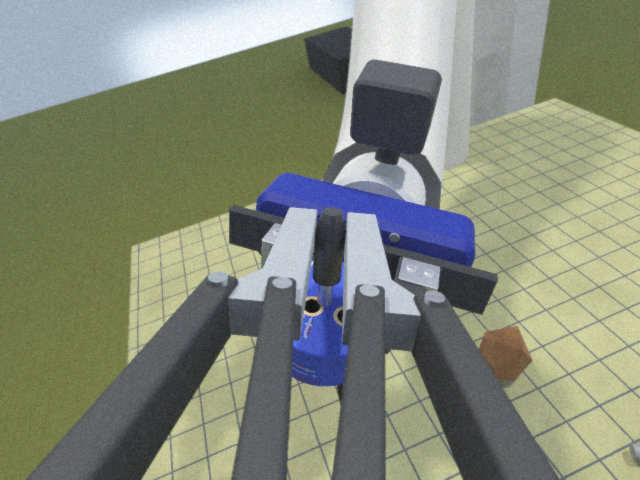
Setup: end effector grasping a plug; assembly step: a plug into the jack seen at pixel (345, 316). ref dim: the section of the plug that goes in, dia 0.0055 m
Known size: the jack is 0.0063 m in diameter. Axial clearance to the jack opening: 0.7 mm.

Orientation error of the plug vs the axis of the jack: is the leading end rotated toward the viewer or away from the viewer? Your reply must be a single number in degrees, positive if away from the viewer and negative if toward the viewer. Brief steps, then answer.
If it were straight, the plug would be seen about 36° from end-on
It's seen about 53° from end-on
Its tail end leans 53 - 36 = 17° away from the viewer, so its leading end points toward the viewer
Answer: -17
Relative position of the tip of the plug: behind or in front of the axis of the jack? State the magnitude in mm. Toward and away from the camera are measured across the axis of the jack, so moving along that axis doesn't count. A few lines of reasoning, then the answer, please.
Leading end at x=324, y=303, jack at x=345, y=316
Gap along the axis ≈ 0.7 mm
Pushed straight in, it lands at x=324, y=304
Its miss has a component of 8.8 px away from the viewer
Scale that way ≈ 2.27 px/mm
Offset = 8.8 / 2.27 = 3.9 mm
Answer: behind, 3.9 mm
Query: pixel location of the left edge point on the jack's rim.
x=337, y=315
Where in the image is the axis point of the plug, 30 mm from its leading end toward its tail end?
x=330, y=230
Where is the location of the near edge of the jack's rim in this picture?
x=344, y=323
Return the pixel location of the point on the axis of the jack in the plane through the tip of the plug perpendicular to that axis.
x=345, y=315
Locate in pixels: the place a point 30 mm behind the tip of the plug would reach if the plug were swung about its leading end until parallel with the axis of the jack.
x=330, y=246
